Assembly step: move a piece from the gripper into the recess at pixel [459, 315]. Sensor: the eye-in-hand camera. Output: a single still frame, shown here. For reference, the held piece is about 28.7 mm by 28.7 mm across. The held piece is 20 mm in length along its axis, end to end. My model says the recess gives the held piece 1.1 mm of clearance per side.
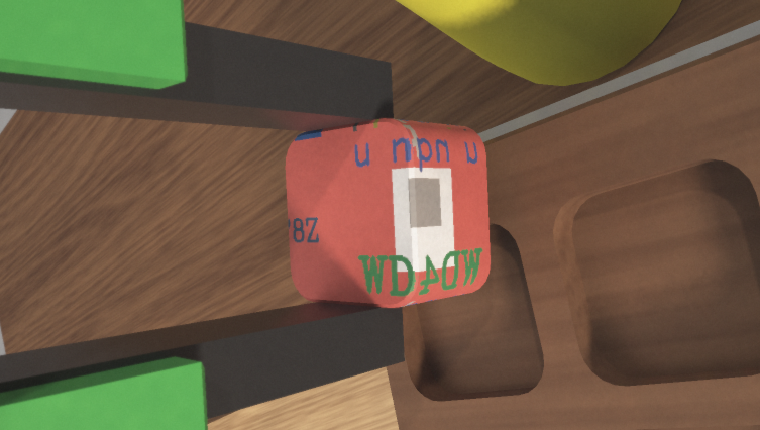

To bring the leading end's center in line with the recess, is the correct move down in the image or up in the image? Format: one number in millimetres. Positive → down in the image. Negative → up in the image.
19.7
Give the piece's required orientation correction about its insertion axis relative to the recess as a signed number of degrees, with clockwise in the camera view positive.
-12°
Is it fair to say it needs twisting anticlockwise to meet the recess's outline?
Yes
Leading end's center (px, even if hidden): (422, 212)
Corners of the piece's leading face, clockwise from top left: (364, 143), (484, 126), (490, 290), (370, 285)
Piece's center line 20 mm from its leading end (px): (344, 215)
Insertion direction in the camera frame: [0.68, -0.06, 0.73]
